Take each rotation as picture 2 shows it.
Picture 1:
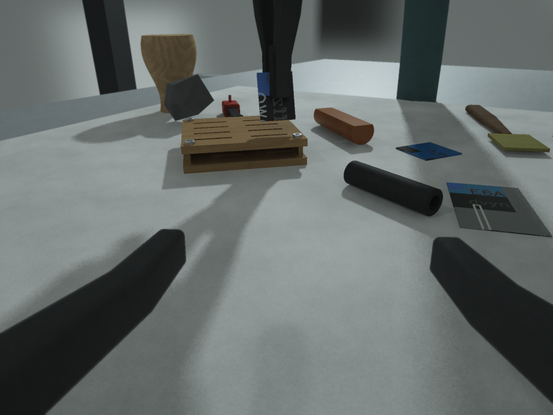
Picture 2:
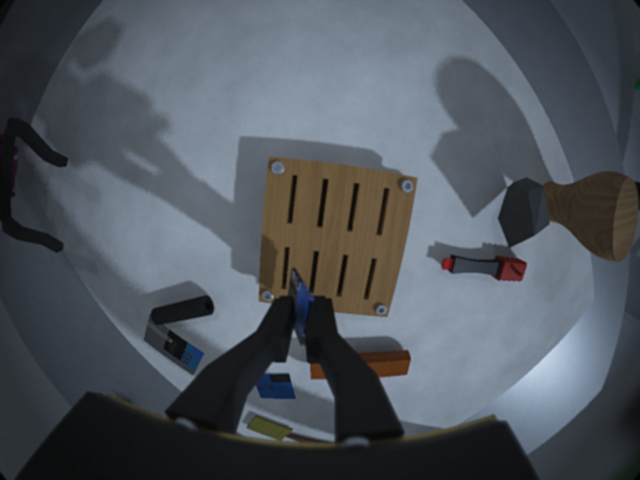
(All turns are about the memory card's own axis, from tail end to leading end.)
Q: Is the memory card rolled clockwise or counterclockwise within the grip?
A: clockwise
